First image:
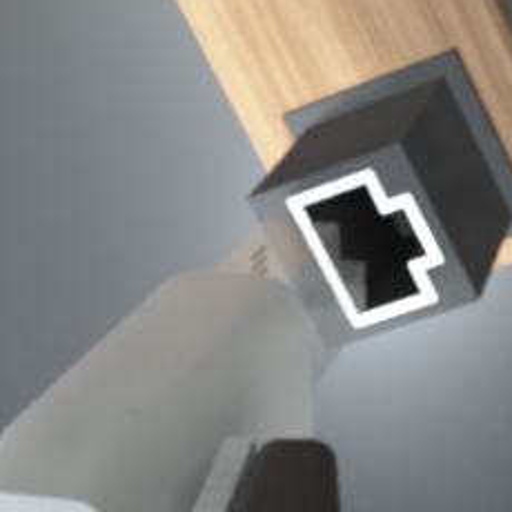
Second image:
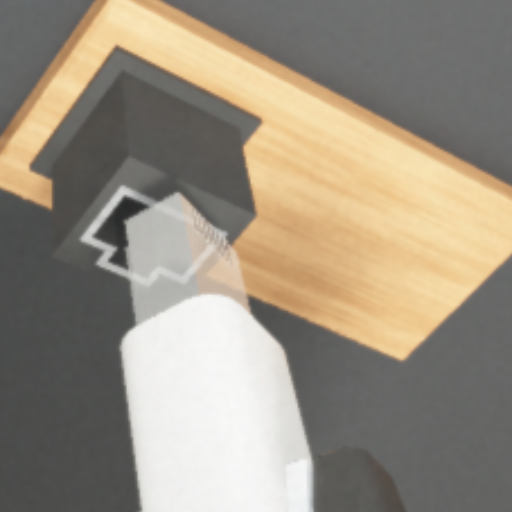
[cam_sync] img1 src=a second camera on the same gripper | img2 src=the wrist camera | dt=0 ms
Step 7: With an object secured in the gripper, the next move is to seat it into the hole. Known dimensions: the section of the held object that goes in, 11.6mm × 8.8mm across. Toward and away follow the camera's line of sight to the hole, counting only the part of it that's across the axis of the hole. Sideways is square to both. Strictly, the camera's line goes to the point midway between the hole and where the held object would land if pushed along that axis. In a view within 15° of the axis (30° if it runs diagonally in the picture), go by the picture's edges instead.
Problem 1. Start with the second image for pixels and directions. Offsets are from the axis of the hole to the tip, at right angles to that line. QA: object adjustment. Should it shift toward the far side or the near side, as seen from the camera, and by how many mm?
Far side, 3.2 mm
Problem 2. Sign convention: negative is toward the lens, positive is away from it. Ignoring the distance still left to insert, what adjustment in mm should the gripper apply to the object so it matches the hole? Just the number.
3.2
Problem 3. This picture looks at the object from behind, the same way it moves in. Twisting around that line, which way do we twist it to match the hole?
Counterclockwise.
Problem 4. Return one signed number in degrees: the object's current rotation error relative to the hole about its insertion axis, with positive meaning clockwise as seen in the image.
24
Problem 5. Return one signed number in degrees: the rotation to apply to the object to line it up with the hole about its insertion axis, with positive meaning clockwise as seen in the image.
-24
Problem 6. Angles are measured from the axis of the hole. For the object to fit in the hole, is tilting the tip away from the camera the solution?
Yes
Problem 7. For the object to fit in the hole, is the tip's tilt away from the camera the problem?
No
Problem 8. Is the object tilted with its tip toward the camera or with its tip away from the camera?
It's tilted 5° with its tip toward the camera.
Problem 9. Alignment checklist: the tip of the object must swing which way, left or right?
right
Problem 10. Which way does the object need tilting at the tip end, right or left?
Right
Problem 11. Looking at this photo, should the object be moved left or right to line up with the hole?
It should be moved left.
